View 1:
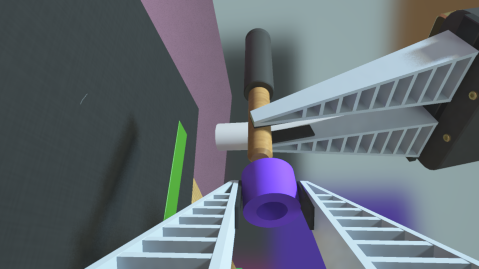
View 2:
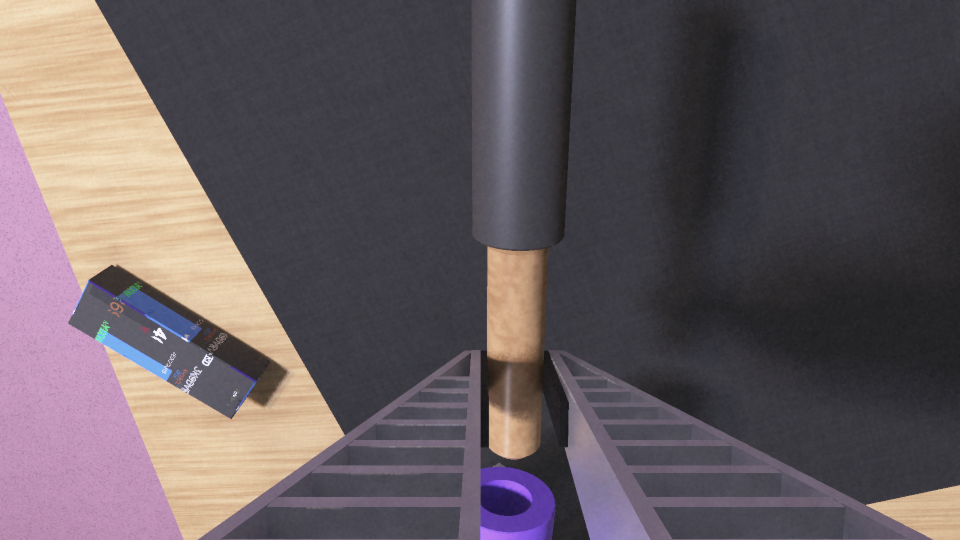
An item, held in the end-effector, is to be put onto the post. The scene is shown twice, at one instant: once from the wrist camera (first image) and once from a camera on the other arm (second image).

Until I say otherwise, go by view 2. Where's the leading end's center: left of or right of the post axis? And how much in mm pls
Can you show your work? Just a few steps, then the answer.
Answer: Leading end at (504, 497), post at (513, 447)
Gap along the axis ≈ 13.0 mm
Pushed straight on, it lands at (505, 455)
Its miss has a component of 7.7 px left
Scale that way ≈ 3.97 px/mm
Offset = 7.7 / 3.97 = 1.9 mm
Final answer: left, 1.9 mm
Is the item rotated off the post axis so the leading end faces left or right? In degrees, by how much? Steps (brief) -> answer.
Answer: Leading end at (504, 497)
10 mm back along its center line: (501, 529)
If it were straight, that would be at (504, 527)
The difference has a component of 2.5 px left
At about 3.81 px/mm, that's 2.5 / 3.81 = 0.7 mm
Its tail end leans asin(0.7 / 10) = 4° that way, so its leading end points right
Final answer: right, 4°
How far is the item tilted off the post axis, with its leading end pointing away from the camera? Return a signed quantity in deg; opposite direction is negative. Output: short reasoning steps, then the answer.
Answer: Leading end at (504, 497)
10 mm back along its center line: (501, 529)
If it were straight, that would be at (504, 527)
The difference has a component of 2.0 px towards the camera
At about 2.84 px/mm, that's 2.0 / 2.84 = 0.7 mm
Its tail end leans asin(0.7 / 10) = 4° that way, so its leading end points away from the camera
Final answer: 4
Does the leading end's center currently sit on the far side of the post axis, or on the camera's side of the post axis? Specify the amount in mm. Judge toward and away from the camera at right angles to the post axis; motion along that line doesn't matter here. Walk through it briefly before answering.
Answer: View 2: leading end at (504, 497), post at (513, 447)
View 1: leading end at (267, 175), post at (260, 158)
Let g be the gap along the axis, d the offset away from view 2's camera, and s the offset to the right in view 2
s ≈ -1.9 mm
In view 2 it looks 12.5 mm out along the axis: 0.8 g - 0.61 d = 12.5
In view 1 it looks 3.5 mm across the axis (right is positive): -1.0 d + 0.02 s = 3.5
Solving: g = 12.9 mm, d = -3.5 mm
Final answer: camera's side, 3.5 mm
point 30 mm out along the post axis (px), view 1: (261, 207)
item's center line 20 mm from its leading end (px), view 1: (271, 208)
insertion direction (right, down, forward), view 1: [0.03, -0.71, 0.70]
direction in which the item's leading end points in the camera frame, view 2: [0.07, -0.95, -0.31]
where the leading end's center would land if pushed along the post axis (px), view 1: (266, 156)
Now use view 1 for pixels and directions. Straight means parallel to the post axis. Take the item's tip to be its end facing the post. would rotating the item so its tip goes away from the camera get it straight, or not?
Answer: no
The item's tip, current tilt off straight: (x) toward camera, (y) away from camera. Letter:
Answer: y
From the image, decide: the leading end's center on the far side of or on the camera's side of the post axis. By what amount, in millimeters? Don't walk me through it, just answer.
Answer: camera's side, 2.0 mm
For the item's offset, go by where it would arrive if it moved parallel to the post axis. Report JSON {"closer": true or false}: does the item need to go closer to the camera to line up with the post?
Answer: {"closer": false}
